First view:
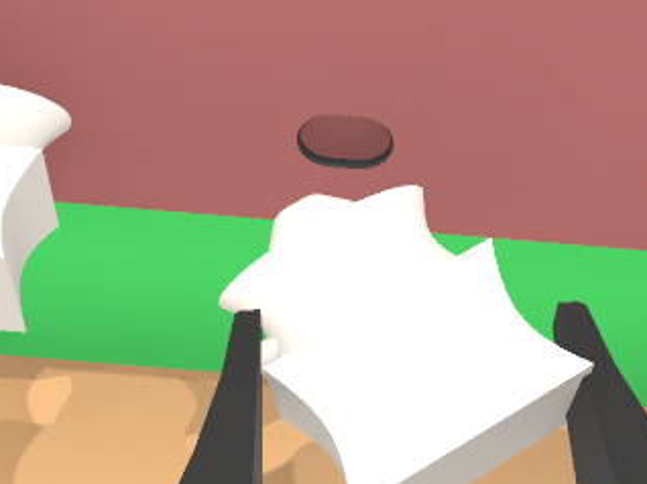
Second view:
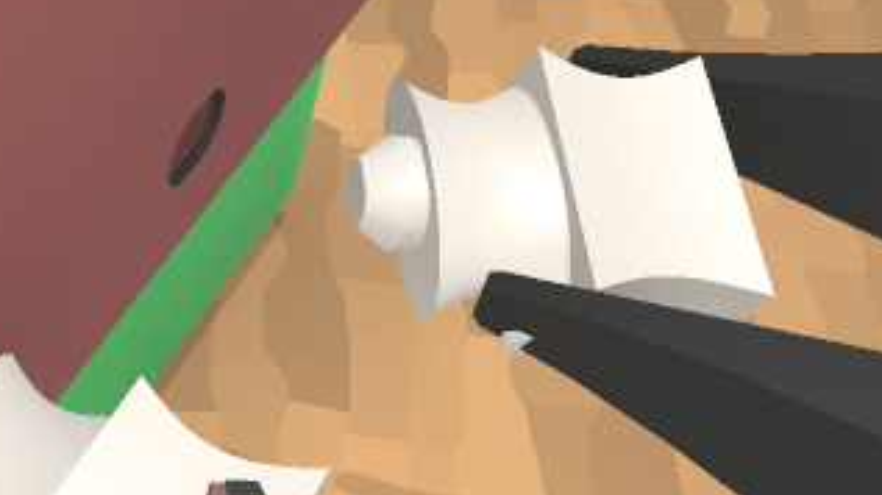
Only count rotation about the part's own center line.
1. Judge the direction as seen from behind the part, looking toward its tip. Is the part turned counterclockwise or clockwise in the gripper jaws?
Counterclockwise
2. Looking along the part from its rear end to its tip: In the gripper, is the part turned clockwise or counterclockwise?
Counterclockwise
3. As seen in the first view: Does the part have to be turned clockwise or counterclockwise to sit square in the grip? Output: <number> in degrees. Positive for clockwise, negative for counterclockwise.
6
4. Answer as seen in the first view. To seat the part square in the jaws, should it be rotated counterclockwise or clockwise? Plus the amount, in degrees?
Clockwise, 6°
